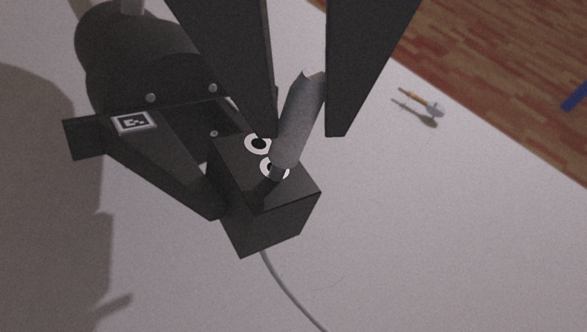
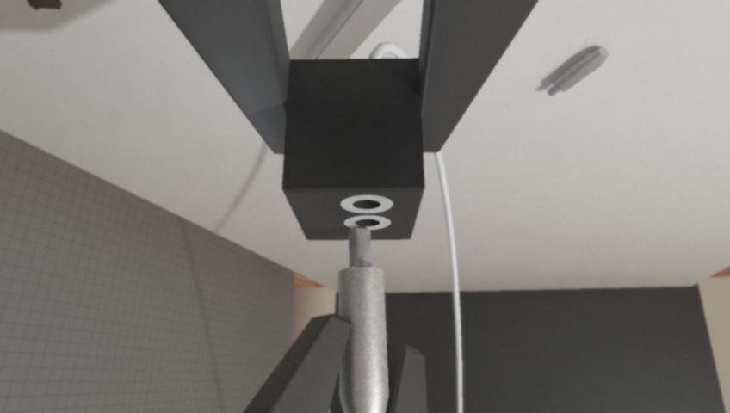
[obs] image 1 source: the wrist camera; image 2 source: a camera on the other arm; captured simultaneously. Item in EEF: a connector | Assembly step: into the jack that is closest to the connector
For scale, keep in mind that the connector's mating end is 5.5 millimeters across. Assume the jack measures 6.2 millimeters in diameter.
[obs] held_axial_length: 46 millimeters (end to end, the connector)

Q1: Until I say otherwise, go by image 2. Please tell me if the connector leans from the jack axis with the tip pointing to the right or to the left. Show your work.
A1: Tip at (359,228)
30 mm back along its center line: (363,354)
If it were straight, that would be at (359,354)
The difference has a component of 3.7 px to the right
At about 4.38 px/mm, that's 3.7 / 4.38 = 0.8 mm
Its tail end leans asin(0.8 / 30) = 2° that way, so its tip points to the left
So: Left
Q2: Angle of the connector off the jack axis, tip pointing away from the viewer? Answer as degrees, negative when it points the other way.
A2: 0
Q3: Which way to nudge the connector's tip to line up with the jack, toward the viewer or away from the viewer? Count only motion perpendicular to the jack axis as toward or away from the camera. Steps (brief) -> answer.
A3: Image 2: tip at (359,228), jack at (367,222)
Image 1: tip at (275,176), jack at (274,167)
Let g be the gap along the axis, d the offset away from image 2's camera, and s the offset to the right in image 2
s ≈ -2.0 mm
In image 2 it looks 1.4 mm out along the axis: 0.95 g + 0.31 d = 1.4
In image 1 it looks -3.1 mm out along the axis: 0.67 g - 0.55 d + 0.51 s = -3.1
Solving: g = 0.2 mm, d = 4.0 mm
So: Toward
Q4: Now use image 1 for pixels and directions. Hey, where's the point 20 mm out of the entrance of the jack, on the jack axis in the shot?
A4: (287,130)
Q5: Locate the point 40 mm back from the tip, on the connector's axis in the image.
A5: (308,90)
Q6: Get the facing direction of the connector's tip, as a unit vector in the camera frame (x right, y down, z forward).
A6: [-0.27, 0.65, 0.71]
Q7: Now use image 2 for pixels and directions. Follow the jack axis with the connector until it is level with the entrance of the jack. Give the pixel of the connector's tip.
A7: (359,227)
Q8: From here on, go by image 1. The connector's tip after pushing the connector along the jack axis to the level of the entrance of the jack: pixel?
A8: (275,177)
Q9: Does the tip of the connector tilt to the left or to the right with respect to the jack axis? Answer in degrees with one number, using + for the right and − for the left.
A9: -1
